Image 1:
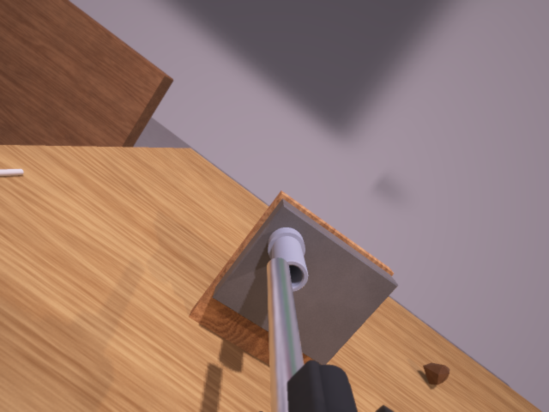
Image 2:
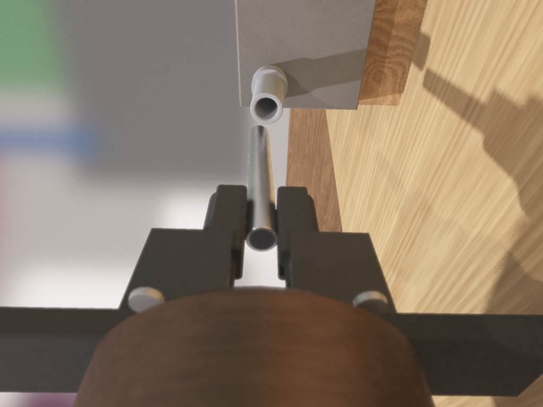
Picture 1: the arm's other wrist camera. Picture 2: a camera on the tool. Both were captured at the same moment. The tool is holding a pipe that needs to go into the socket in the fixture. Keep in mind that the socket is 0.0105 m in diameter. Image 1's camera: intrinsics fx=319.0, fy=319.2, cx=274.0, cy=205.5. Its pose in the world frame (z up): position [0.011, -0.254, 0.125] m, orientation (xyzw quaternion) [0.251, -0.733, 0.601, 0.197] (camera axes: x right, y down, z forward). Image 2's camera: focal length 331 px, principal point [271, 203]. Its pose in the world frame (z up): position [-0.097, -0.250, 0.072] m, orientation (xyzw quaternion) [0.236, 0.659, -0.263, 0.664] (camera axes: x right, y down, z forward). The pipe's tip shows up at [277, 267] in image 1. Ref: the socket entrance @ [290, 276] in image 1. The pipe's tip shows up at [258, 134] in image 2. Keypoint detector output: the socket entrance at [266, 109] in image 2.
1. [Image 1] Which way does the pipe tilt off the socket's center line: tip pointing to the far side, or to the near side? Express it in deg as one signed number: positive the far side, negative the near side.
-6
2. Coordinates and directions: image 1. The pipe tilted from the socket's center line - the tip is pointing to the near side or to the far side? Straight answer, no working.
near side
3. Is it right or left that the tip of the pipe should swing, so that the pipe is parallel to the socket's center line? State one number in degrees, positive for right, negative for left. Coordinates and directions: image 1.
0
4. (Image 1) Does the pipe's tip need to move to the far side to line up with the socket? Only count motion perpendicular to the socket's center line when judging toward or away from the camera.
yes
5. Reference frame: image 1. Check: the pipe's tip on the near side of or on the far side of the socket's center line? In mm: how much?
near side, 8.6 mm
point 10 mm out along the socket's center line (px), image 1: [292, 288]
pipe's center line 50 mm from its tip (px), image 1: [287, 376]
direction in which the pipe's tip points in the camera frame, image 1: [-0.04, -0.37, 0.93]
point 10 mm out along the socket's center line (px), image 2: [265, 118]
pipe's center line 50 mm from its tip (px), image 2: [260, 190]
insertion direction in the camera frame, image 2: [0.04, -0.61, 0.79]
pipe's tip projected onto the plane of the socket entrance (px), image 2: [260, 127]
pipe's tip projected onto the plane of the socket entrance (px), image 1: [277, 259]
